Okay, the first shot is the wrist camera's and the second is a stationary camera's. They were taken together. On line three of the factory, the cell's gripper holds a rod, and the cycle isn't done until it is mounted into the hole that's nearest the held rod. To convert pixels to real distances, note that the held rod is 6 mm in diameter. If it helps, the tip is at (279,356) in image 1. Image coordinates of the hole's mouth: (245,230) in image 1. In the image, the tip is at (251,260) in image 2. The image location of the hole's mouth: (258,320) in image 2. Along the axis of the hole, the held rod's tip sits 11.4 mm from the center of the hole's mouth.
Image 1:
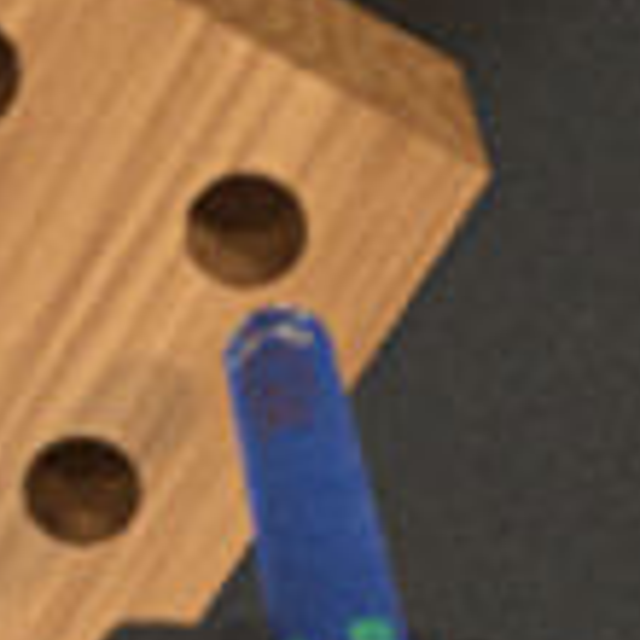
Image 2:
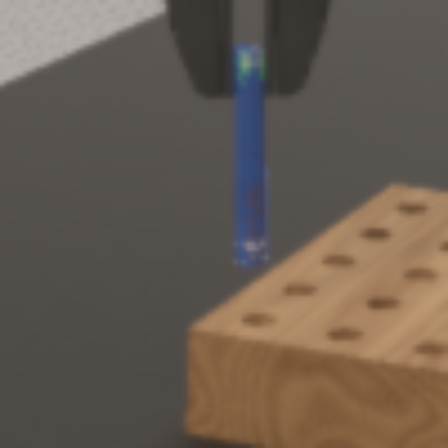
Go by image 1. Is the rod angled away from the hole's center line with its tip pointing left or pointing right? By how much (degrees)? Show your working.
Tip at (279,356)
30 mm back along its center line: (329,595)
If it were straight, that would be at (300,591)
The difference has a component of 28.3 px right
At about 21.81 px/mm, that's 28.3 / 21.81 = 1.3 mm
Its tail end leans asin(1.3 / 30) = 2° that way, so its tip points left
Answer: 2° left
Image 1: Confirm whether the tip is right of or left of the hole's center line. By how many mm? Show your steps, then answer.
Tip at (279,356), hole at (245,230)
Gap along the axis ≈ 11.4 mm
Pushed straight in, it lands at (273,284)
Its miss has a component of 23.6 px right
Scale that way ≈ 17.51 px/mm
Offset = 23.6 / 17.51 = 1.3 mm
Answer: 1.3 mm right
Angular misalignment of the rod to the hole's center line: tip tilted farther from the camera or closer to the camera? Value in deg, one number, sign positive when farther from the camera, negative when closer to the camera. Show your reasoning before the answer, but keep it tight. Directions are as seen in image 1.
If it were straight, the rod would be seen about 21° from end-on
It's seen about 22° from end-on
Its tail end leans 22 - 21 = 1° farther from the camera, so its tip points closer to the camera
Answer: -1
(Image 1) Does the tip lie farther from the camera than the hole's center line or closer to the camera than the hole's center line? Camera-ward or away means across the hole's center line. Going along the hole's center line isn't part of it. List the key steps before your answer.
Image 1: tip at (279,356), hole at (245,230)
Image 2: tip at (251,260), hole at (258,320)
Let g be the gap along the axis, d the offset away from image 1's camera, and s the offset to the right in image 1
s ≈ 1.3 mm
In image 1 it looks 6.9 mm out along the axis: 0.33 g + 0.94 d - 0.01 s = 6.9
In image 2 it looks 11.8 mm out along the axis: 0.93 g + 0.35 d - 0.06 s = 11.8
Solving: g = 11.5 mm, d = 3.3 mm
Answer: Farther
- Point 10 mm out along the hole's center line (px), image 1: (249,290)
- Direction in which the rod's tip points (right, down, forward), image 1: [0.02, -0.37, 0.93]
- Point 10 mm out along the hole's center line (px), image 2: (260,272)
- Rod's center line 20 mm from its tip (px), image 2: (250,166)
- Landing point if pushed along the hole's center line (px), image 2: (249,314)
